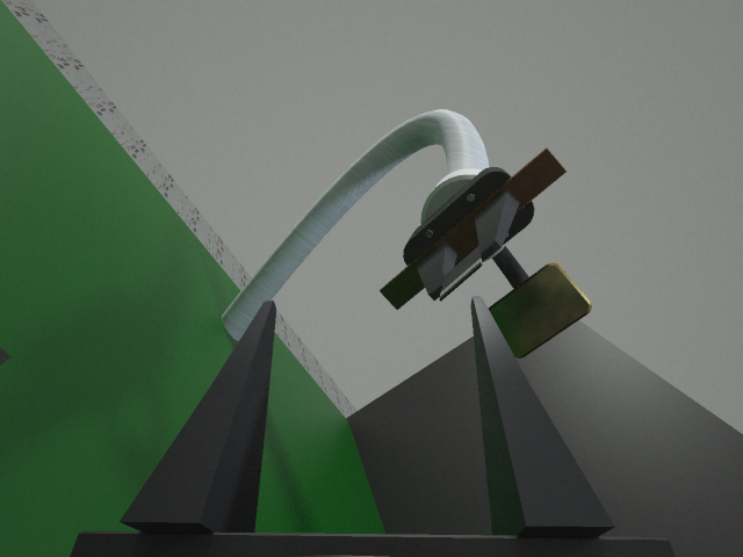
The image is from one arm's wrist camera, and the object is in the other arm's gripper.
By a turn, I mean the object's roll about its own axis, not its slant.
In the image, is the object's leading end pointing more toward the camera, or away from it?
toward
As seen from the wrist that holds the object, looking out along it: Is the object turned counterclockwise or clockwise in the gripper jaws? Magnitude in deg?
2° clockwise
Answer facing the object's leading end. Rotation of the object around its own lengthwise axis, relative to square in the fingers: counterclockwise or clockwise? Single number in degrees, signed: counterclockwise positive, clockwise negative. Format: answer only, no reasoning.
2
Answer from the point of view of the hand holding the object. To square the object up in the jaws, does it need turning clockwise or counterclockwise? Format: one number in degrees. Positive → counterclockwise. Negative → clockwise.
2
